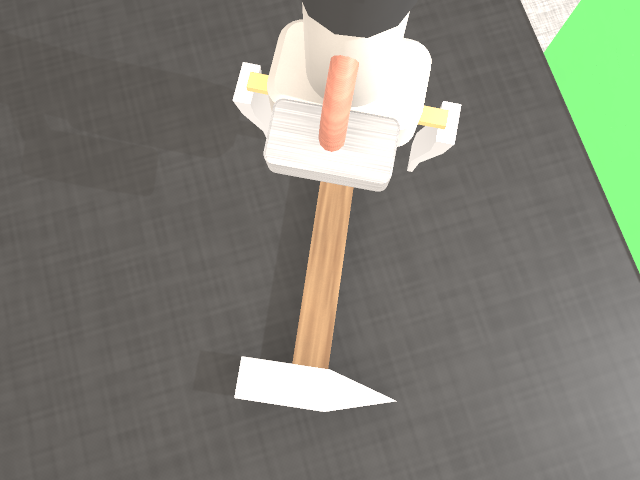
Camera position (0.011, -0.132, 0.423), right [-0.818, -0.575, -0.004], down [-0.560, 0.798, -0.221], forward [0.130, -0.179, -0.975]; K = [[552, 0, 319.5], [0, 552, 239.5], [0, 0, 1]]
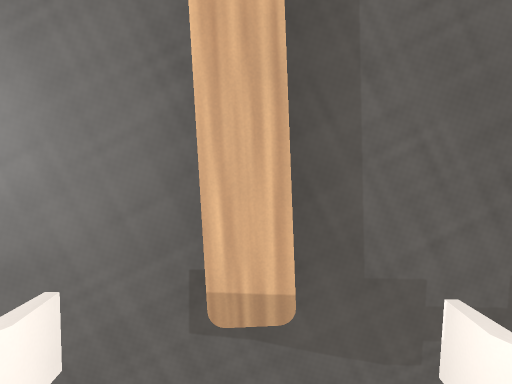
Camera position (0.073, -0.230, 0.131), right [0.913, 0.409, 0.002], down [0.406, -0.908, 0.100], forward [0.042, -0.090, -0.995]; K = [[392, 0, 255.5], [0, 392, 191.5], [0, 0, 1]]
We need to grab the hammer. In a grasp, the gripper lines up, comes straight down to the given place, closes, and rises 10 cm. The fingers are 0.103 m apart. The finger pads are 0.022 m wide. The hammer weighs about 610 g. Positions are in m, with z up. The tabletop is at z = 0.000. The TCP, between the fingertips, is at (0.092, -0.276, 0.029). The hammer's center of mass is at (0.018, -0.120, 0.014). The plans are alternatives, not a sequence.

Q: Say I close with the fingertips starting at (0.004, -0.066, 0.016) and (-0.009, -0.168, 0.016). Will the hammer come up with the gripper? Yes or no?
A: Yes

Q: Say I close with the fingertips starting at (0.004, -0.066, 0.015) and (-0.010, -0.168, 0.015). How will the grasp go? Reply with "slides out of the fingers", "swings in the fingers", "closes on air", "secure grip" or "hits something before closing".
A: secure grip
